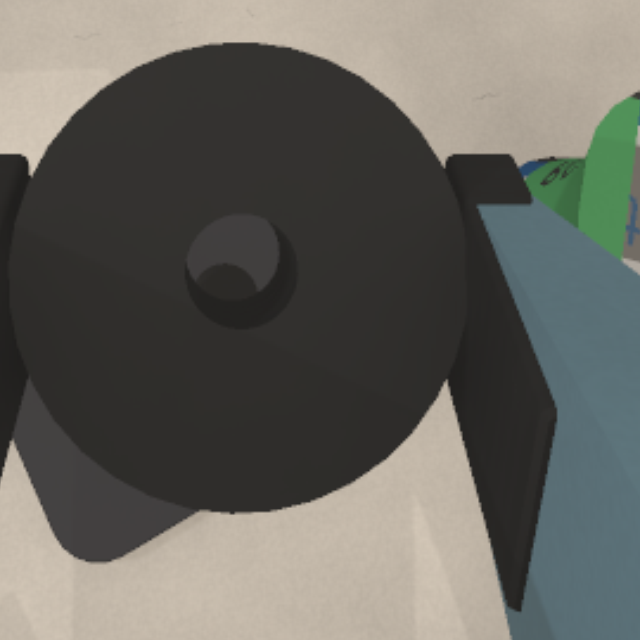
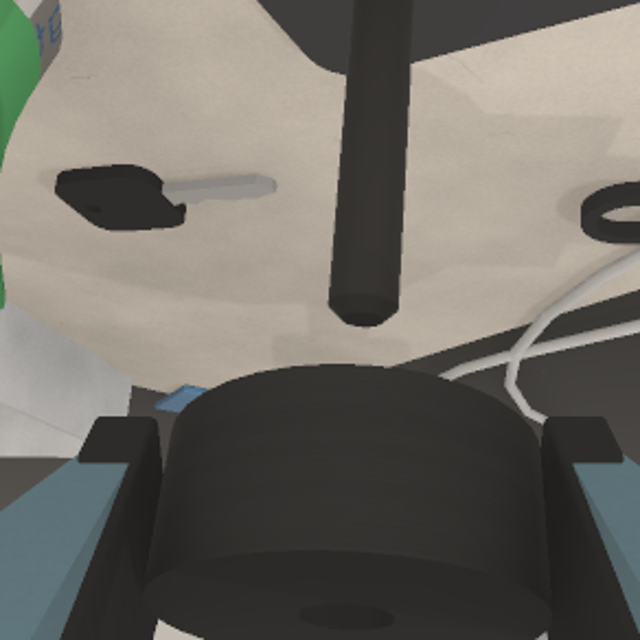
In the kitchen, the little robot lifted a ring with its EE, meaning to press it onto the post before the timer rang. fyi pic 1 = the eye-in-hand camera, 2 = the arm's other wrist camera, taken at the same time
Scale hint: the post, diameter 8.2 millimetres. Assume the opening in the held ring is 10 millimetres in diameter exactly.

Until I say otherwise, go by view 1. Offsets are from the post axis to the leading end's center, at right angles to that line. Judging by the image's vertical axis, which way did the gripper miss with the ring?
Up
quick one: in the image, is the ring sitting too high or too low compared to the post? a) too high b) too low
a
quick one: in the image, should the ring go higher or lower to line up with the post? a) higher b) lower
b
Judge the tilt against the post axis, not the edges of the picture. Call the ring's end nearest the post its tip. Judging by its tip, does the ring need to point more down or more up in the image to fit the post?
down
